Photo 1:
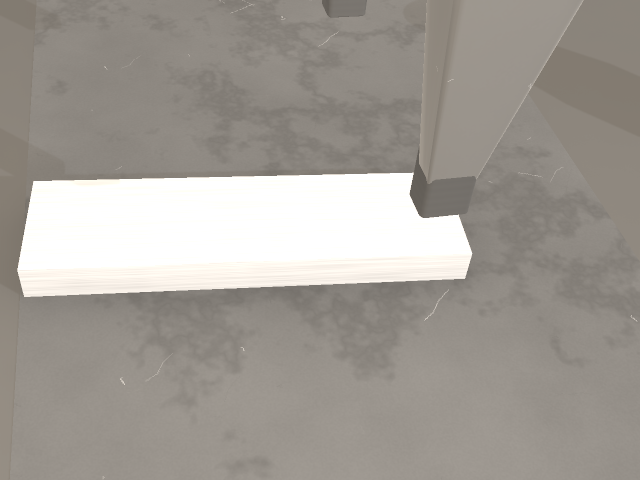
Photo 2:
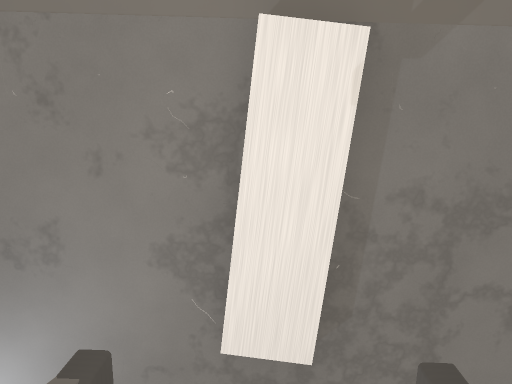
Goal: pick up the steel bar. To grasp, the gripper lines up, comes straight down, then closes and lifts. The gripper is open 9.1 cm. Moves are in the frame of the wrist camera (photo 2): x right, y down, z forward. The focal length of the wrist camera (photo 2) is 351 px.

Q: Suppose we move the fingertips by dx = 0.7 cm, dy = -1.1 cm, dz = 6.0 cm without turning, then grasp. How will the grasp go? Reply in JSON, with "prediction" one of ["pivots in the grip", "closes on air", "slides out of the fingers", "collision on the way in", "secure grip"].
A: {"prediction": "pivots in the grip"}

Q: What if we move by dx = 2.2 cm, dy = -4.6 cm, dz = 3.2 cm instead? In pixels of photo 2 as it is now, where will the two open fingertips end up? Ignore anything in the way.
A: [200, 212] and [434, 218]
